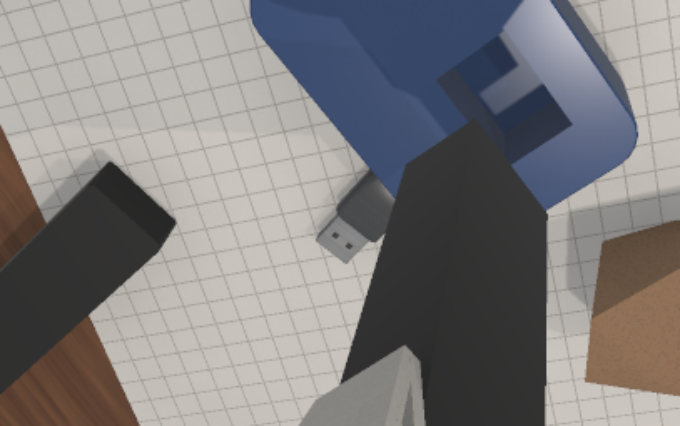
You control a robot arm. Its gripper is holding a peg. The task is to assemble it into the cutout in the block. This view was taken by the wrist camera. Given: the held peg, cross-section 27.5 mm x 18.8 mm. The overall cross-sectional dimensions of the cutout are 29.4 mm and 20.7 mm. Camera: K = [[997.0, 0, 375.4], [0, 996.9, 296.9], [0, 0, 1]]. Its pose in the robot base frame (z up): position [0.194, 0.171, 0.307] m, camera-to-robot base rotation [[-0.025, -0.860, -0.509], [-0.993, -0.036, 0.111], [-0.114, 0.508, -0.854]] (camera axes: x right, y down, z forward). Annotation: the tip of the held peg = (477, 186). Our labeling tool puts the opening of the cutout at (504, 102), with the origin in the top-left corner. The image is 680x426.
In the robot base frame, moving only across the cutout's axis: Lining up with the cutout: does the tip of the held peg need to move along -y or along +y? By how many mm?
6 mm -y

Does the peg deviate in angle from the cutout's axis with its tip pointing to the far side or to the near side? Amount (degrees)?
1.2° to the near side

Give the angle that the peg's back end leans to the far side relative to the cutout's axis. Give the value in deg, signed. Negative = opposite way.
+1.2

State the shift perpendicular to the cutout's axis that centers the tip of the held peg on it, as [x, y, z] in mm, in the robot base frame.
[7.1, -5.6, 0.0]

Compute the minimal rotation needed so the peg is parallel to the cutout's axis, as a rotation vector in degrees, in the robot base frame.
[2, 1, 0]

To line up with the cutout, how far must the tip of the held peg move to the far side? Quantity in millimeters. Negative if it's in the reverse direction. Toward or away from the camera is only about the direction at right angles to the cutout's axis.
-7

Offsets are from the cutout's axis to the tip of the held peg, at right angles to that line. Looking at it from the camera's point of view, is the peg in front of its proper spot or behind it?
behind

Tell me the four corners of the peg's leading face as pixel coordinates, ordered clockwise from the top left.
(413, 163), (474, 123), (540, 210), (480, 246)

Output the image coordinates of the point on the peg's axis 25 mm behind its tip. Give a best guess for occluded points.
(469, 240)

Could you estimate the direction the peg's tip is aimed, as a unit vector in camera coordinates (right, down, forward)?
[0.15, -0.53, 0.84]

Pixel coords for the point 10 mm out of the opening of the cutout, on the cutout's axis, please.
(504, 116)

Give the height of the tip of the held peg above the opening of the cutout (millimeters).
35

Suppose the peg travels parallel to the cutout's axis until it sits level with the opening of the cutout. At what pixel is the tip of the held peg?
(480, 129)

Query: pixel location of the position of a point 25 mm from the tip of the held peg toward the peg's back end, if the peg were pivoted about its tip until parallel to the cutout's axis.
(473, 238)
